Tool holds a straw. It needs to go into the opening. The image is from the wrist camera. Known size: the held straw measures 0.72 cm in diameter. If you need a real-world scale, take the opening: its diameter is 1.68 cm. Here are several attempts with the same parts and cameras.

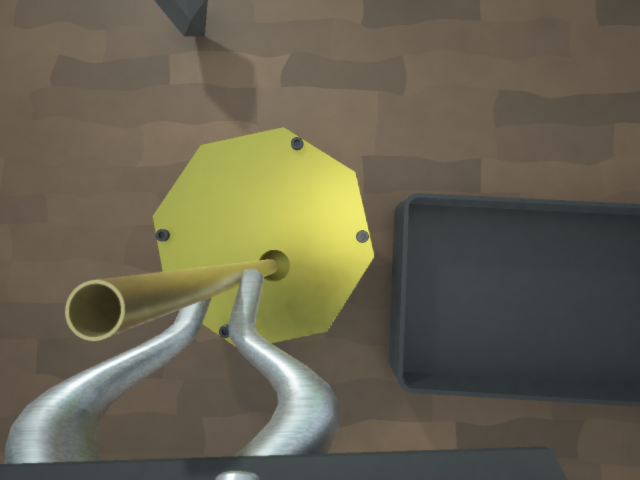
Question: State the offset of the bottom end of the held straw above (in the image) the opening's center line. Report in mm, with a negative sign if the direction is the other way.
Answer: 0.0
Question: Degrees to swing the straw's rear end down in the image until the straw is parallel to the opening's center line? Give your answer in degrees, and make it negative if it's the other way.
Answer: 0
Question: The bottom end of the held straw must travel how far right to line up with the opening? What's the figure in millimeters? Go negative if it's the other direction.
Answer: 0.0

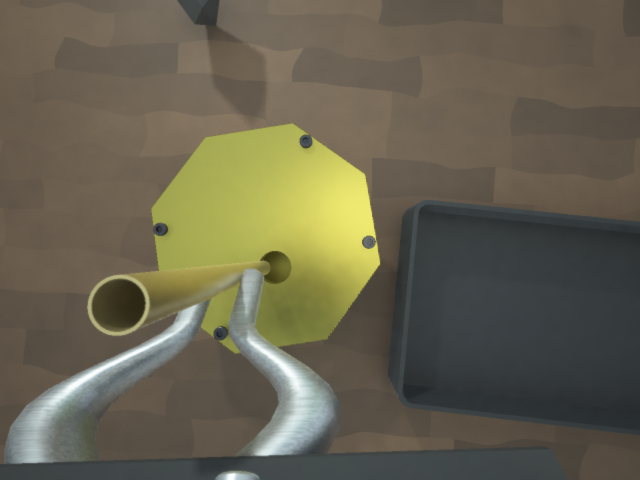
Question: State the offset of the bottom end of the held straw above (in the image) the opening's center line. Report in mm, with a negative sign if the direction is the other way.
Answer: -0.1
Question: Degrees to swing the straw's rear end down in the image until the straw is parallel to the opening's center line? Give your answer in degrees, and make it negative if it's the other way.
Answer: 1
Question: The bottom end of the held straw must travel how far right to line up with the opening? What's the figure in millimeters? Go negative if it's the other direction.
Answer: 5.1

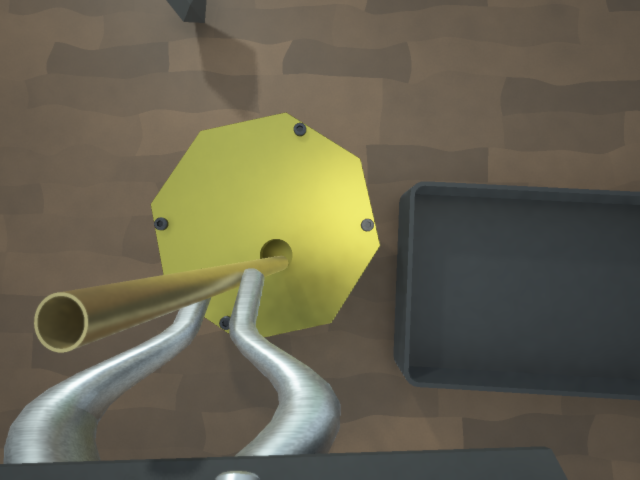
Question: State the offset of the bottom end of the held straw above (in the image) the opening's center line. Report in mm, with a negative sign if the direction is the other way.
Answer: -3.8
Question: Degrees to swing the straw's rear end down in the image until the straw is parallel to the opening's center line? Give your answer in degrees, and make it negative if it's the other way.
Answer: -2
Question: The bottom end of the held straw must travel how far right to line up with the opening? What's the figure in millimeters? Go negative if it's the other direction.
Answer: -3.4

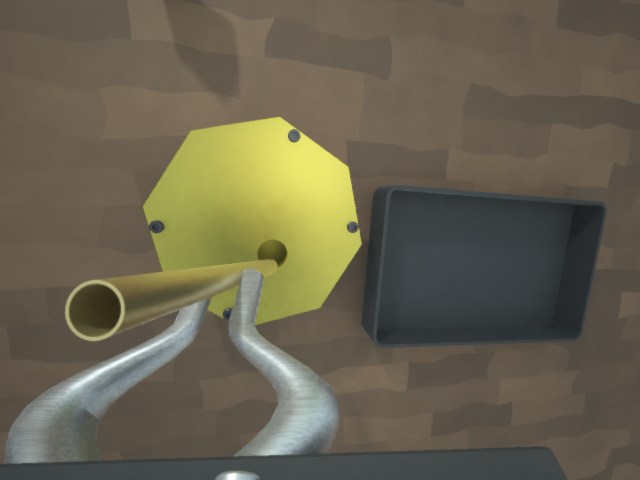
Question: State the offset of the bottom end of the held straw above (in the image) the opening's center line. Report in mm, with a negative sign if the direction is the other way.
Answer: -1.4
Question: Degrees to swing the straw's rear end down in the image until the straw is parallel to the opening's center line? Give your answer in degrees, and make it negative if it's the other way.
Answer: 12
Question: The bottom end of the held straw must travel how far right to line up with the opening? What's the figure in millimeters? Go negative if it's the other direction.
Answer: 1.5

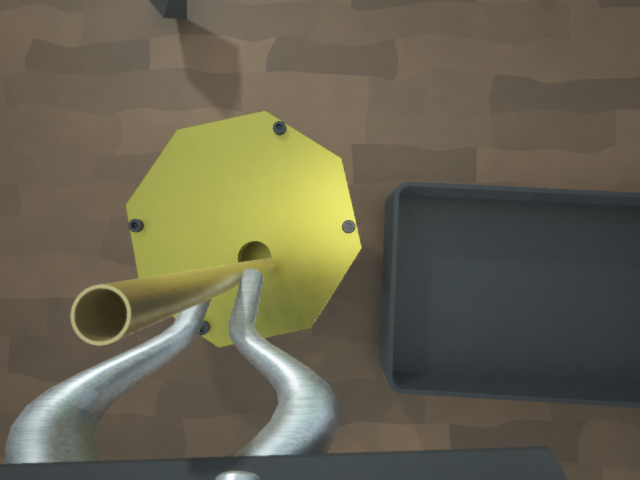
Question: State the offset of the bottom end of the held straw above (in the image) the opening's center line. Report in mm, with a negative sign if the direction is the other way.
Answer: -3.7
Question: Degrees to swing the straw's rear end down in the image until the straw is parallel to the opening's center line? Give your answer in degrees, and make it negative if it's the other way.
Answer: -1
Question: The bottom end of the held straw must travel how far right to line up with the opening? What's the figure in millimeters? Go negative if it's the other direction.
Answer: -7.0

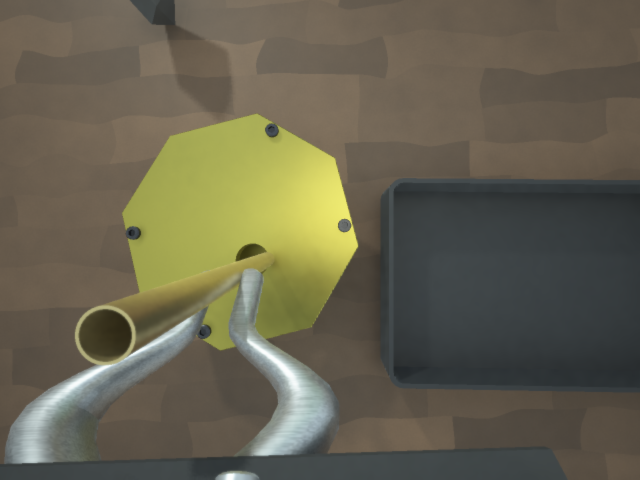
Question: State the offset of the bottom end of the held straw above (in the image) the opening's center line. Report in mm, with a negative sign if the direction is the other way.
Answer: 0.4
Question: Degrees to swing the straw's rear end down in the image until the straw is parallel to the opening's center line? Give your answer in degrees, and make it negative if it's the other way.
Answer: -3
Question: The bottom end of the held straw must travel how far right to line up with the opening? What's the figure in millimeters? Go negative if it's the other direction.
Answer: -7.6

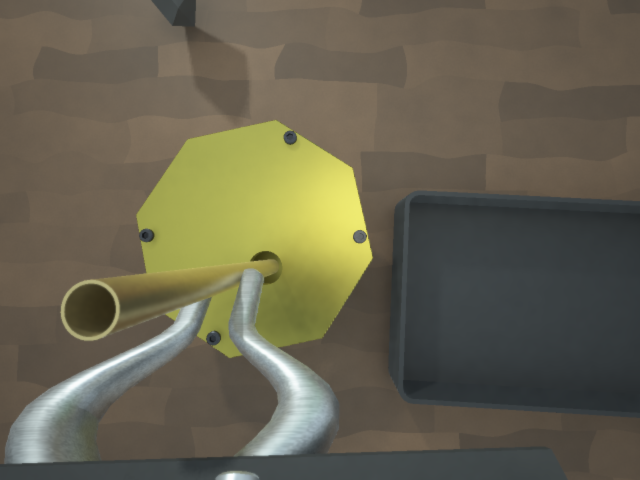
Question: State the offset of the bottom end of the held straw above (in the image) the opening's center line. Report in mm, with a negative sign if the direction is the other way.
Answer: 0.6
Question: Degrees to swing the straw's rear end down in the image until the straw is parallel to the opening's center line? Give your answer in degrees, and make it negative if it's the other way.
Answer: 0
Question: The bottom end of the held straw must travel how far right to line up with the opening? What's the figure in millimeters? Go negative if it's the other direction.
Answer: -3.2

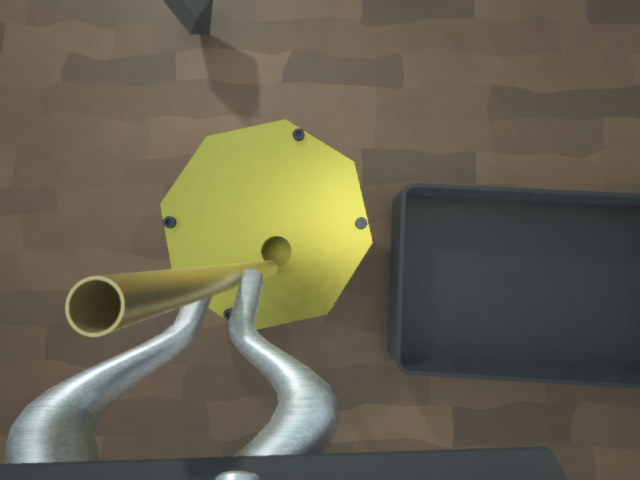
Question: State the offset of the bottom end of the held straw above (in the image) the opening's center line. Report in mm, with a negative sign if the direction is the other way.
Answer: -8.3
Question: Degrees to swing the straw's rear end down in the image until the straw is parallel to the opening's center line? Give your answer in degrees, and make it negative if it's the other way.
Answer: 0
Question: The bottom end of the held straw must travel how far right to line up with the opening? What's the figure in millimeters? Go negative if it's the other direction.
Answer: 0.1
